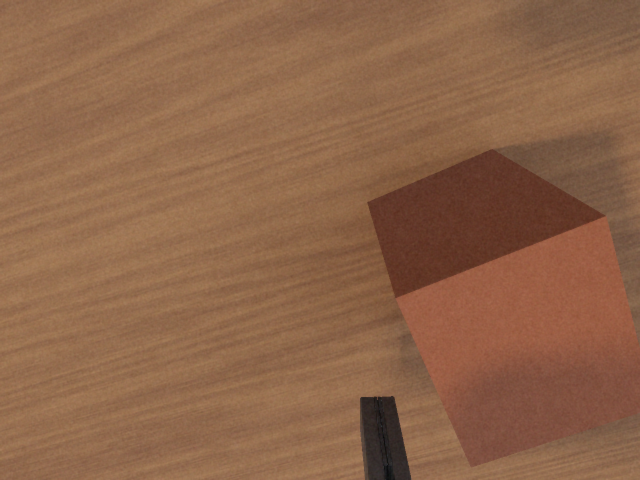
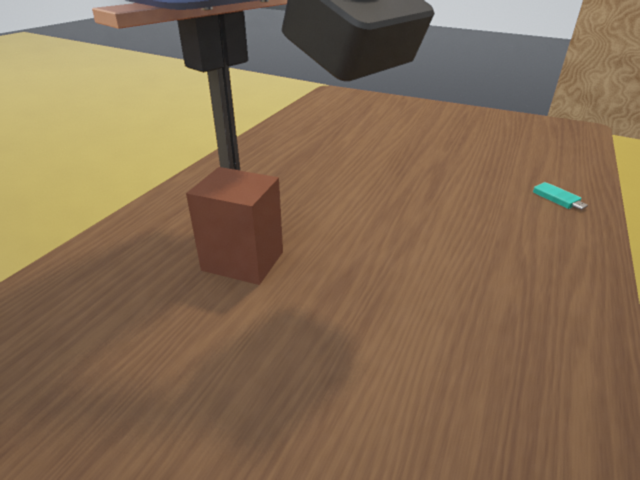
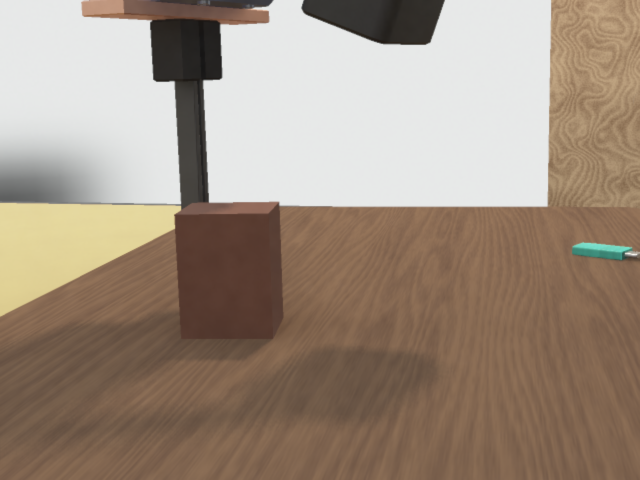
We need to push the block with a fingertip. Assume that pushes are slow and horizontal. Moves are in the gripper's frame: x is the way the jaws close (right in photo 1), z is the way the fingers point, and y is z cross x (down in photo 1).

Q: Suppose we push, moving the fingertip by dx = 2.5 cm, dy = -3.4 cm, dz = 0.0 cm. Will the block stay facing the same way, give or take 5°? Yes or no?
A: No

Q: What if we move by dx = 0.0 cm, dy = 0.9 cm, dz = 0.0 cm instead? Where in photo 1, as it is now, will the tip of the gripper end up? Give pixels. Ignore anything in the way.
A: (376, 444)

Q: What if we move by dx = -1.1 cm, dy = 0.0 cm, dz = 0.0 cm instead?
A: (330, 415)
